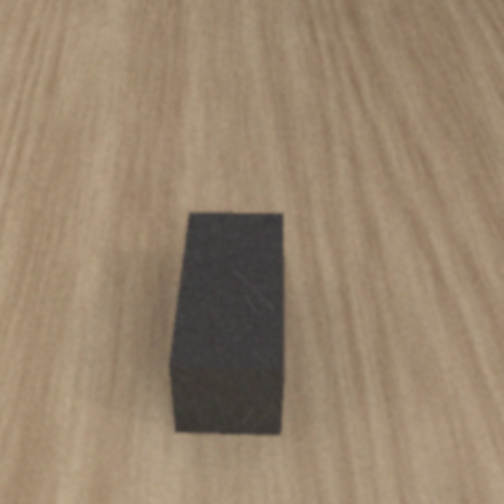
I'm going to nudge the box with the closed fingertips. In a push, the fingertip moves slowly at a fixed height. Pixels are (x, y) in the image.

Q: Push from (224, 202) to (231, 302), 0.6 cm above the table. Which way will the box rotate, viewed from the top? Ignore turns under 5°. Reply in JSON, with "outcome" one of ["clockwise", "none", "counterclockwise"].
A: {"outcome": "none"}
